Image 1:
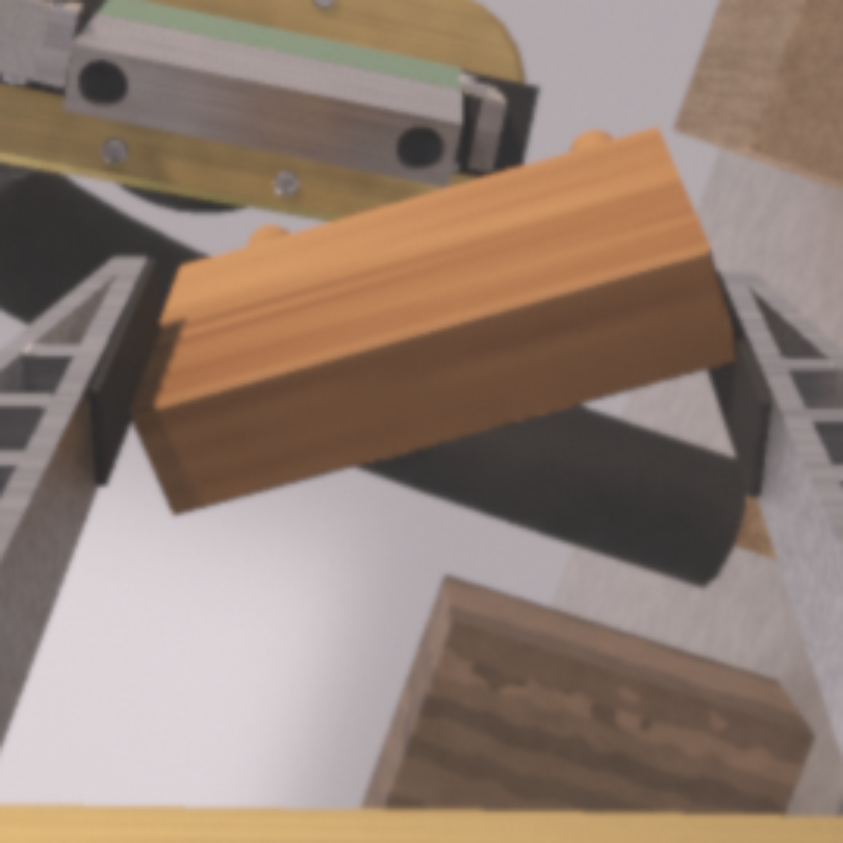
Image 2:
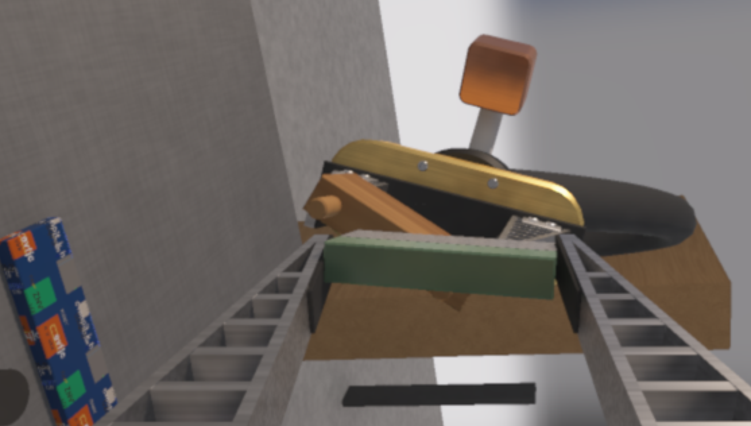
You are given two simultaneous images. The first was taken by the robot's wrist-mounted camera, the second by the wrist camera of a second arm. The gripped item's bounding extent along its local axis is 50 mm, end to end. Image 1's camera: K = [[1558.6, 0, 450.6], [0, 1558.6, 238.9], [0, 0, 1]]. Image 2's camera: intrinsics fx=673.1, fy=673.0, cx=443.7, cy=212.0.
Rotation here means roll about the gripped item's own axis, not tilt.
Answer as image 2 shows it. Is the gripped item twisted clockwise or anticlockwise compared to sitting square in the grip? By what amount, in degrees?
18° clockwise
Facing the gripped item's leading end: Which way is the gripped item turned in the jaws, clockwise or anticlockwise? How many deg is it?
18° clockwise
